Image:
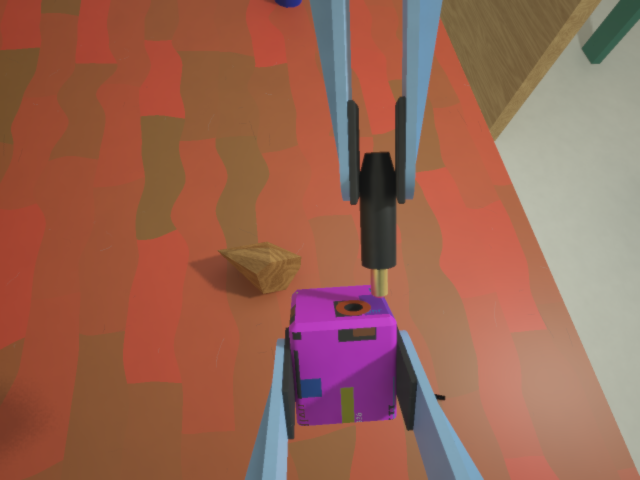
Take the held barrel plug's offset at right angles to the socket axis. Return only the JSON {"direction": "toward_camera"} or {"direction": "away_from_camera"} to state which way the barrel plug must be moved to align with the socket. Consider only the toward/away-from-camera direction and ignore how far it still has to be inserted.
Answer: {"direction": "toward_camera"}
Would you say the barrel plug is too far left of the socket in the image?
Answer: No
